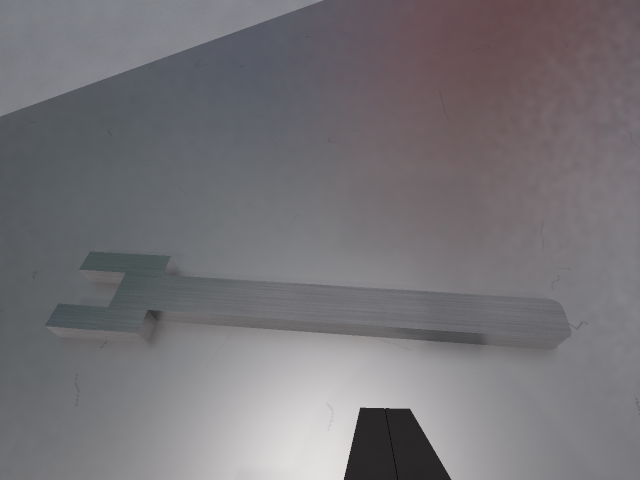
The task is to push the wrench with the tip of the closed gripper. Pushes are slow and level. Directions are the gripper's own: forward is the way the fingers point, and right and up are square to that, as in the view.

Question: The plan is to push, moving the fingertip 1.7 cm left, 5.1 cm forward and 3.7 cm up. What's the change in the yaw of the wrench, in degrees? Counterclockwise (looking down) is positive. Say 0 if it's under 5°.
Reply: 30

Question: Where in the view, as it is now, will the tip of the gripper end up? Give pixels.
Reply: [324, 235]

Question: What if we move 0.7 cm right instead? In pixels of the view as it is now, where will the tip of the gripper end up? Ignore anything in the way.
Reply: [411, 423]

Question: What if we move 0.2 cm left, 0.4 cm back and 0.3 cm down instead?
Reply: [376, 445]
